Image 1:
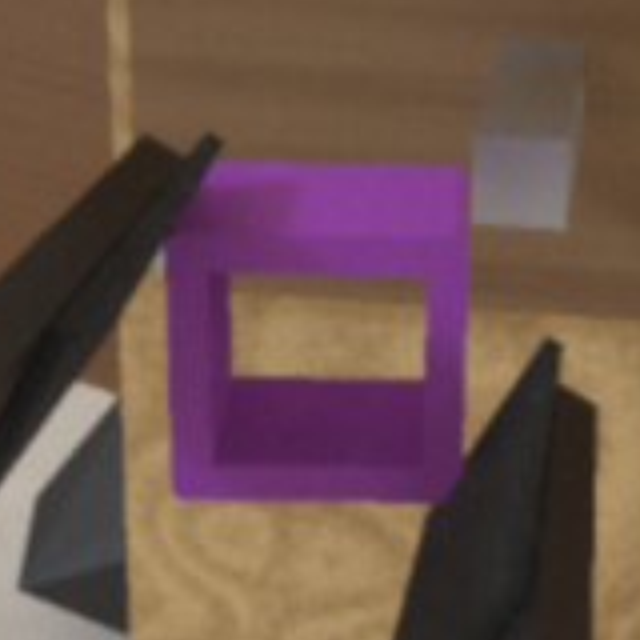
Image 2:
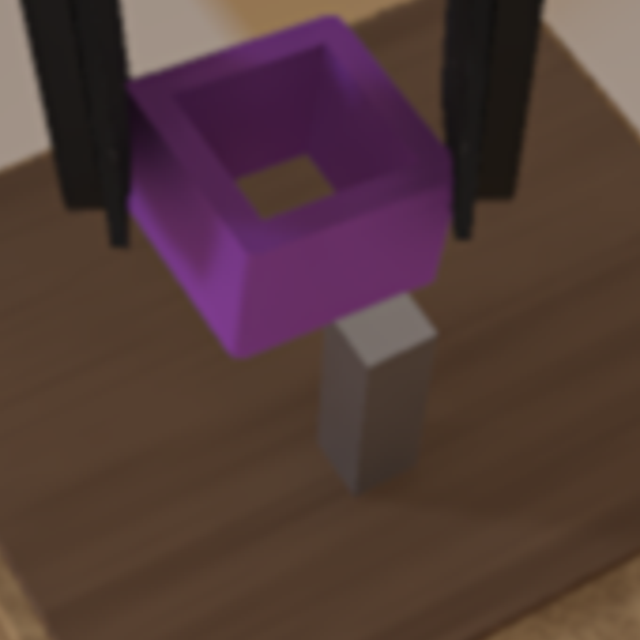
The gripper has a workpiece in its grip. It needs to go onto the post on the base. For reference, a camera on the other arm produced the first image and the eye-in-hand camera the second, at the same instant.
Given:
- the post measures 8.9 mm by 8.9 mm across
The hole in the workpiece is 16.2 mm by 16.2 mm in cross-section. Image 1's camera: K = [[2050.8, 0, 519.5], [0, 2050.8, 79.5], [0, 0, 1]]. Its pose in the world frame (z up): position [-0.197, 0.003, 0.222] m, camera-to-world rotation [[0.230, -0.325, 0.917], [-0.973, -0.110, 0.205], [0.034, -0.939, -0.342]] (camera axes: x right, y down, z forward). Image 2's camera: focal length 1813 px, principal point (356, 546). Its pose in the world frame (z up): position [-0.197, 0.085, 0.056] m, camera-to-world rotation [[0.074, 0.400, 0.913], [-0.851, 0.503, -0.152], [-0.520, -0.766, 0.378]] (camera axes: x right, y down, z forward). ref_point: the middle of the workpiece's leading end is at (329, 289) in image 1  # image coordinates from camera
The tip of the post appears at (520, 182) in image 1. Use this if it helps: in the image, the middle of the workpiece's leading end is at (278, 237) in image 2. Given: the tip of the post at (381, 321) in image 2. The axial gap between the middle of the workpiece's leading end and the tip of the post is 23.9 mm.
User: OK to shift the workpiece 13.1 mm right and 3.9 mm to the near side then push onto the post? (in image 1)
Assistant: Not yet. Swing the workpiece's tail end 6° left and 2° to the far side, pivoting on its leading end. Then make that move, and guide it straight on.

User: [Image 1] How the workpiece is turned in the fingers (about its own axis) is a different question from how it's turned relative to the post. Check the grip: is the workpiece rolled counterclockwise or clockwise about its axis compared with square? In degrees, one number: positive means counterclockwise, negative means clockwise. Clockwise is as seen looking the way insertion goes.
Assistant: 30

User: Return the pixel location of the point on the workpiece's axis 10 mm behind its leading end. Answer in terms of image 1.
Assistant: (321, 344)

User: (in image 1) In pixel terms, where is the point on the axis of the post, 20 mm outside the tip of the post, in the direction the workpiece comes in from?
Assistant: (499, 274)

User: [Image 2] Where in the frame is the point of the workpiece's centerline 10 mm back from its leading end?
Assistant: (289, 164)

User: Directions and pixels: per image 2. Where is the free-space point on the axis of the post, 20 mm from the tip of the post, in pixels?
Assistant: (394, 204)

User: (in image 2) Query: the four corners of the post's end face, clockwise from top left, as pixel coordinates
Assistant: (325, 308), (394, 275), (437, 333), (367, 367)

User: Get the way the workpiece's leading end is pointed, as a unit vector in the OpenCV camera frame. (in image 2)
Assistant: [-0.14, 0.52, 0.84]

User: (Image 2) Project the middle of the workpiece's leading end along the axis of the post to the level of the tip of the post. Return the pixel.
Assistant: (275, 376)

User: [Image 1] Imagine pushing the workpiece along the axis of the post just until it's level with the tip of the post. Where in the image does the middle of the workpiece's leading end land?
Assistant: (373, 178)

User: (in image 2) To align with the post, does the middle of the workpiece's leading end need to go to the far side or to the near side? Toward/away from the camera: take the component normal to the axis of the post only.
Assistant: far side

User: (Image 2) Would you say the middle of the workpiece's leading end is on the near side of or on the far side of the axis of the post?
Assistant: near side
